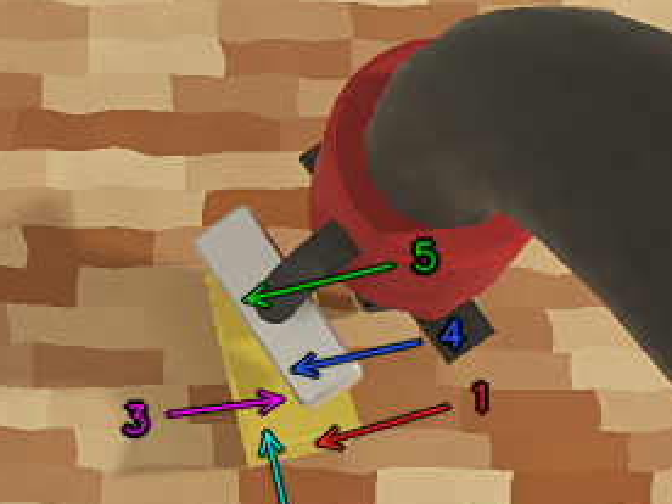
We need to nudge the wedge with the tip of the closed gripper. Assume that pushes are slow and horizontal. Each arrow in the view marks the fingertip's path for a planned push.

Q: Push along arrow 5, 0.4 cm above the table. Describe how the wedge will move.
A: It slides, and turns counterclockwise by about 30° (seen from above).

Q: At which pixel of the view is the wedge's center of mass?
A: (284, 381)

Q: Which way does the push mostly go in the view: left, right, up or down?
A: left

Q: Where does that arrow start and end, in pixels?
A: From (391, 265) to (246, 300)
